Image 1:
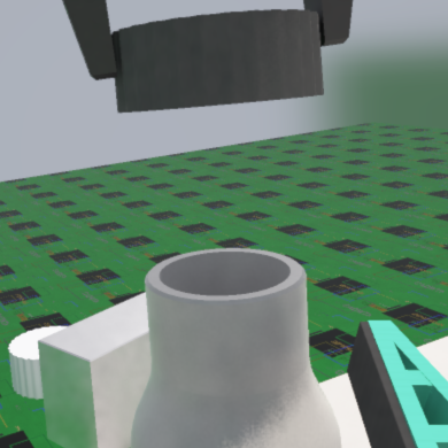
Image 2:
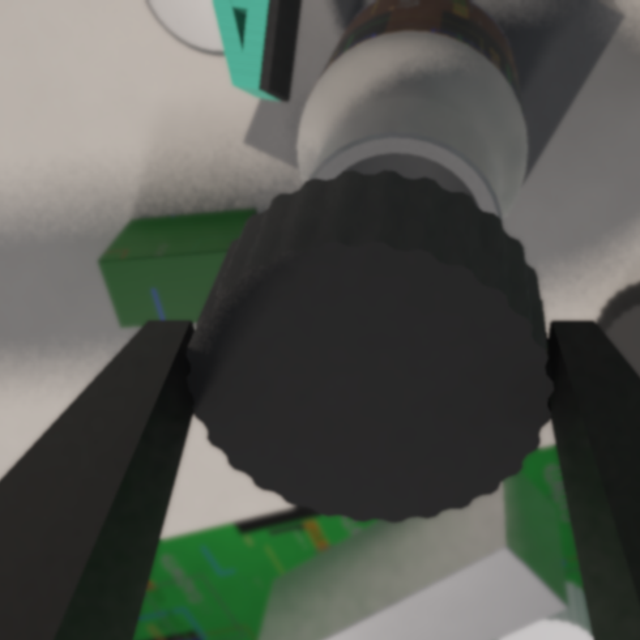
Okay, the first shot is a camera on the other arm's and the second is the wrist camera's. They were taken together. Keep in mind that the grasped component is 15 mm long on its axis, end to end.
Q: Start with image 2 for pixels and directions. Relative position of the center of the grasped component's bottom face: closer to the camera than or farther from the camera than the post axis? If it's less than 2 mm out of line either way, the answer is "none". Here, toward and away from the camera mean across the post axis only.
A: Closer
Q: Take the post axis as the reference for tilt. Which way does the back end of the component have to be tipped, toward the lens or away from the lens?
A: Toward the lens
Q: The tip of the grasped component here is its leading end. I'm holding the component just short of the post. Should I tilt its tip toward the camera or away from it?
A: Away from the camera.
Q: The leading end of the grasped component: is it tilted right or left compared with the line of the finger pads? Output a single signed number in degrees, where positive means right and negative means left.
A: 3.6
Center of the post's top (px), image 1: (224, 271)
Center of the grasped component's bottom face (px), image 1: (219, 103)
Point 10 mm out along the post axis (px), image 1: (221, 224)
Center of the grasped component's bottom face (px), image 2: (379, 319)
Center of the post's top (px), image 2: (398, 235)
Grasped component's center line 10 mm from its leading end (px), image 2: (371, 371)
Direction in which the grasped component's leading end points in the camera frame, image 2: [0.06, -0.61, 0.79]
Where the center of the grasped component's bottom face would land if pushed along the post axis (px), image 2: (399, 203)
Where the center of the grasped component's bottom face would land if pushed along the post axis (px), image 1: (229, 280)
